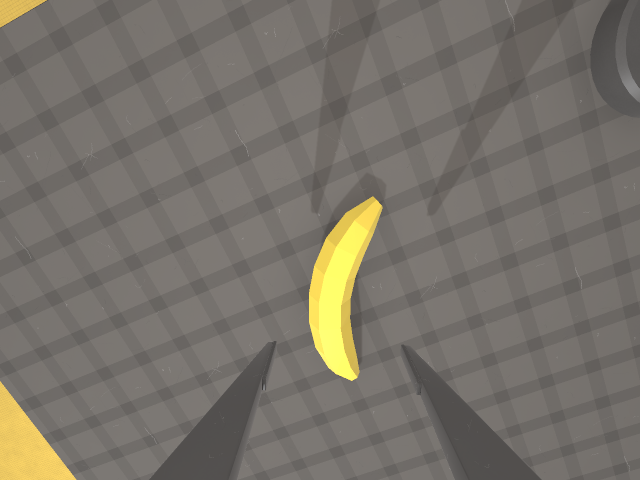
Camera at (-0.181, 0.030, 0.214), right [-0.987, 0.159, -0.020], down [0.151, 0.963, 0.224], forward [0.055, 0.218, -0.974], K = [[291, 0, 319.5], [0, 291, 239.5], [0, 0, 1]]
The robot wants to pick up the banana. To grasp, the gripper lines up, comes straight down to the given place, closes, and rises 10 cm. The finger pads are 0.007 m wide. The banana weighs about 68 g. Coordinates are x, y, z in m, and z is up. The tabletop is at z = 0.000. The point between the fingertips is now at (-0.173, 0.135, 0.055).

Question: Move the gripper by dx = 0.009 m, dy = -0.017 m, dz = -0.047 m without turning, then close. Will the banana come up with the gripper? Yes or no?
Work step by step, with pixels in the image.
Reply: Open fingertips: (271, 292) and (371, 294)
Their height above the table: 0.008 m
Way in: clear.
The fingers overlap it by 0.019 m from their tips.
Width at the pads: 0.031 m
Once gripped, the pads press on it head-on.
Weight: about 68 g
Center of mass: (338, 296), 0.006 m horizontally from the middle of where it's gripped
The pads can hold that.
Answer: Yes

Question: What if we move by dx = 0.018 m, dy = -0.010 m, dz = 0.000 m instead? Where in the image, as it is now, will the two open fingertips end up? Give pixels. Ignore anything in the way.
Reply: (244, 335) and (369, 338)

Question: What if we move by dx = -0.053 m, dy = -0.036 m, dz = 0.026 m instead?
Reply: (358, 298) and (514, 302)

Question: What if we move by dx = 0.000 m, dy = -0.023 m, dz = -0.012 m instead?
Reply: (272, 302) and (391, 305)
